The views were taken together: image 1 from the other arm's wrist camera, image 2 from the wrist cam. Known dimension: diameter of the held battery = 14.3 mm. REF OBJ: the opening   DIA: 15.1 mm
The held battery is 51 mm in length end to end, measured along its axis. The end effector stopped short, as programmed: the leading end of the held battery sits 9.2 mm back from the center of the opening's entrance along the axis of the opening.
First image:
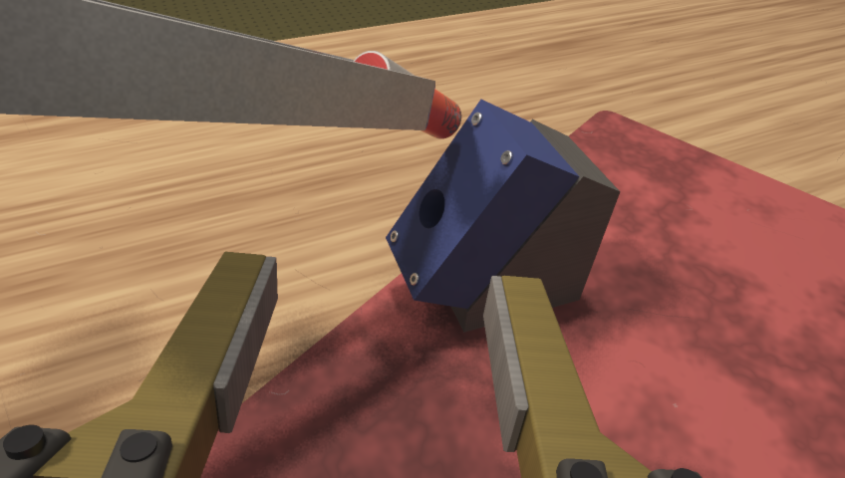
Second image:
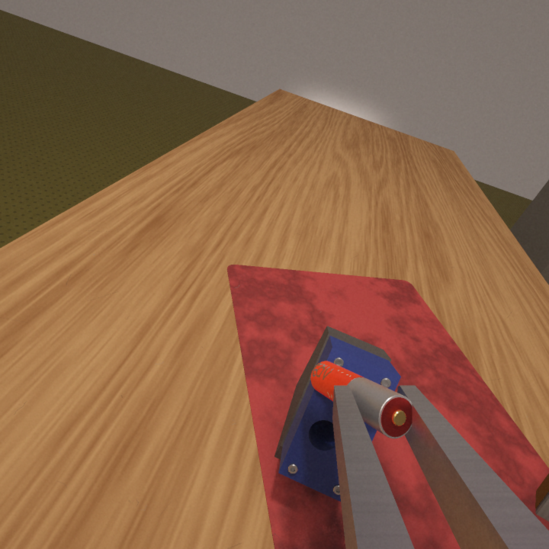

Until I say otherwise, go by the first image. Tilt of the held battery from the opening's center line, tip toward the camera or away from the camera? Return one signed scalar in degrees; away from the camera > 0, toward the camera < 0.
26
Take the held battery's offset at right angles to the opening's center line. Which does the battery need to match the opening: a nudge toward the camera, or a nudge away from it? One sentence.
It needs a nudge away from the camera.
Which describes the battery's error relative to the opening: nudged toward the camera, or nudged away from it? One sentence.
It's nudged toward the camera.
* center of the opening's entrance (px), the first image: x=431, y=208
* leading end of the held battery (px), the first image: x=443, y=119
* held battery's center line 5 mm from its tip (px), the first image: x=437, y=115
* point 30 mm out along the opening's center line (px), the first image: x=364, y=189
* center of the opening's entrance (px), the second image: x=324, y=435
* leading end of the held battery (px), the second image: x=324, y=376
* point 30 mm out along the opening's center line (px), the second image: x=326, y=471
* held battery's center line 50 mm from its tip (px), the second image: x=397, y=417
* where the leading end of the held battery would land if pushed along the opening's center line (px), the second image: x=323, y=370
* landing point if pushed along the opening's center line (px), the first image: x=462, y=127
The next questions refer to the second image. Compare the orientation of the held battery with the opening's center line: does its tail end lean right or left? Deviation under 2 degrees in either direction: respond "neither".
right
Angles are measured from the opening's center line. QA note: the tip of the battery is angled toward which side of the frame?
Left
